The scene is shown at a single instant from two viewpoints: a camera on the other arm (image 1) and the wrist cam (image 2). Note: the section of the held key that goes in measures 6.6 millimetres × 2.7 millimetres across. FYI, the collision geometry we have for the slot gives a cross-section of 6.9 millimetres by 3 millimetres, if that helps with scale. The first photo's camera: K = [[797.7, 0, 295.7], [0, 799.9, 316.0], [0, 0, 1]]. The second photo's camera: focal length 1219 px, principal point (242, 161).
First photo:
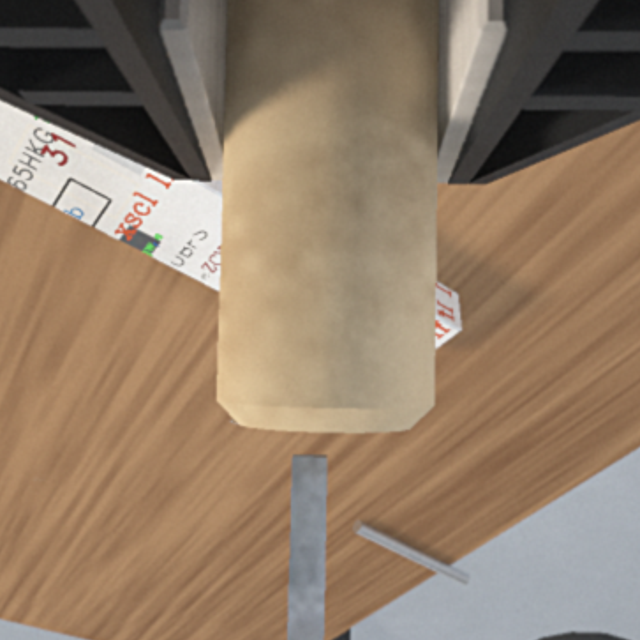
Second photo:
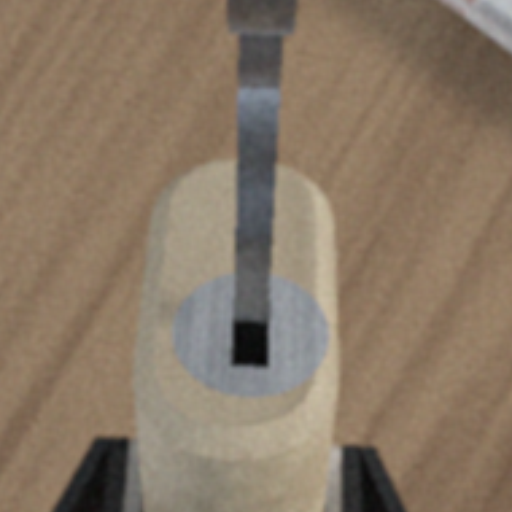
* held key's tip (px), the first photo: (310, 455)
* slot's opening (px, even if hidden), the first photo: (310, 421)
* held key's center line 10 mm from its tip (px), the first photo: (307, 586)
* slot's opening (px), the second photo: (250, 332)
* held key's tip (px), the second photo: (251, 311)
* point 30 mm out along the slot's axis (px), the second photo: (261, 33)
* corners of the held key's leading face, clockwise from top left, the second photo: (234, 300), (269, 301), (268, 321), (233, 320)
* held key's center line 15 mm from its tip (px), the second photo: (256, 174)
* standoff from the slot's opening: 2.6 mm
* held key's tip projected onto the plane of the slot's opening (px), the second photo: (250, 332)
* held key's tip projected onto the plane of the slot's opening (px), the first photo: (310, 421)
